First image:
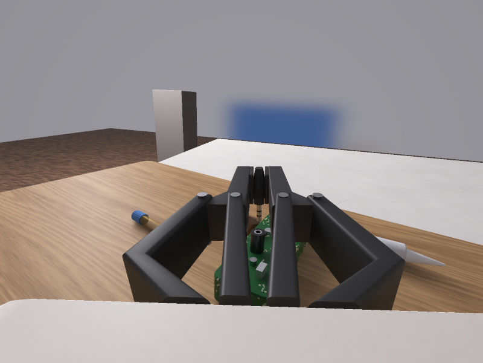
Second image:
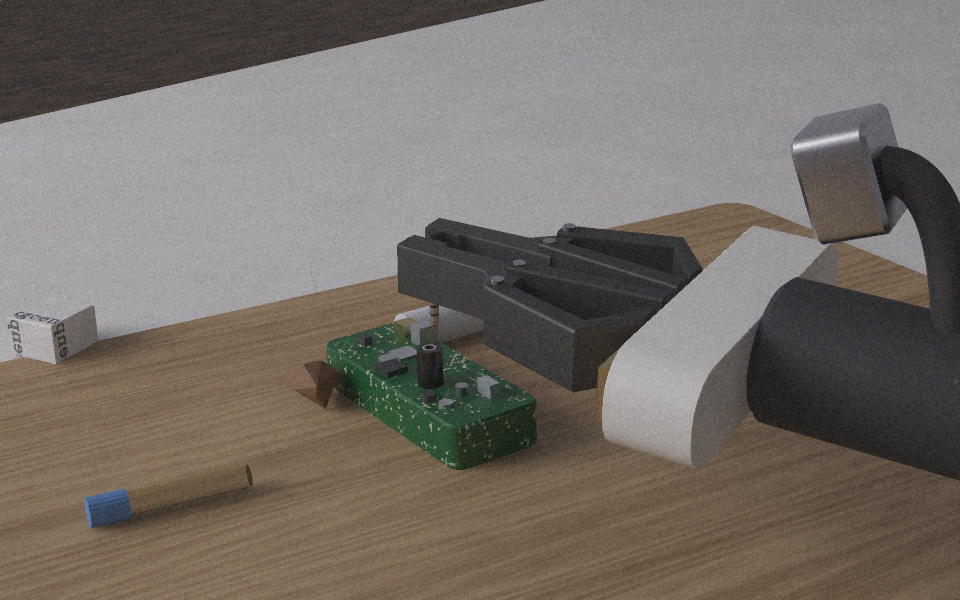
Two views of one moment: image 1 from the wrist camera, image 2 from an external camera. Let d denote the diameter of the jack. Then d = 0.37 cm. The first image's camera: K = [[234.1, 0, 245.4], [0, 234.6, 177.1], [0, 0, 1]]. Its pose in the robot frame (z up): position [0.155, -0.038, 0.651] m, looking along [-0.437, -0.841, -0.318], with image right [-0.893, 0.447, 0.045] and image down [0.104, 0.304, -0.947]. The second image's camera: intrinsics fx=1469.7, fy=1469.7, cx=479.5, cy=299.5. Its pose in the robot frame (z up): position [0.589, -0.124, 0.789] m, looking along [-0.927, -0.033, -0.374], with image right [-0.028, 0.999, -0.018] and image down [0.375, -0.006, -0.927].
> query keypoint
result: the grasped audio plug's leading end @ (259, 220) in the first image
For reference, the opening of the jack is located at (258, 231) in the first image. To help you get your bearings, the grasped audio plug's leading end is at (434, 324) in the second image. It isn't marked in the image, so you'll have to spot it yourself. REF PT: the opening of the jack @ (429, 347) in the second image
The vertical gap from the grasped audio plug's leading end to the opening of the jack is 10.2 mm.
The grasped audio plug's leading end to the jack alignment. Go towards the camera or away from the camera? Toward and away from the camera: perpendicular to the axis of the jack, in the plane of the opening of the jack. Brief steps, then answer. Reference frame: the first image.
The first image: bottom at (259, 220), jack at (258, 231)
The second image: bottom at (434, 324), jack at (429, 347)
Let g be the gap along the axis, d the offset away from the first image's camera, and s the offset to the right in the first image
s ≈ 0.2 mm
In the first image it looks 7.3 mm out along the axis: 0.85 g + 0.52 d = 7.3
In the second image it looks 2.2 mm across the axis (right is positive): -0.81 d + 0.59 s = 2.2
Solving: g = 10.2 mm, d = -2.6 mm
=> Away
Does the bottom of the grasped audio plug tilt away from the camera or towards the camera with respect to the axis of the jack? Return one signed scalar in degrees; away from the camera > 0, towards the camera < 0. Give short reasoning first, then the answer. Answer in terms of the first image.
If it were straight, the grasped audio plug would be seen about 61° from end-on
It's seen about 58° from end-on
Its top leans 61 - 58 = 3° towards the camera, so its bottom points away from the camera
=> 3
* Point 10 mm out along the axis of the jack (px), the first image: (258, 219)
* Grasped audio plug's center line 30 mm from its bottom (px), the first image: (259, 180)
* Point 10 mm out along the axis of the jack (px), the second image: (428, 323)
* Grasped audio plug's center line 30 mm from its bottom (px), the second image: (433, 251)
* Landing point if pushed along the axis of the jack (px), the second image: (435, 348)
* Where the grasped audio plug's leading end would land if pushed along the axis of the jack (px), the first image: (258, 233)
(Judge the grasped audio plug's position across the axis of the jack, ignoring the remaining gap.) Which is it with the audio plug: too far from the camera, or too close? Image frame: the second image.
Too close to the camera, 1.4 mm.
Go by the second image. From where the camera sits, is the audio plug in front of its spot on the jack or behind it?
in front
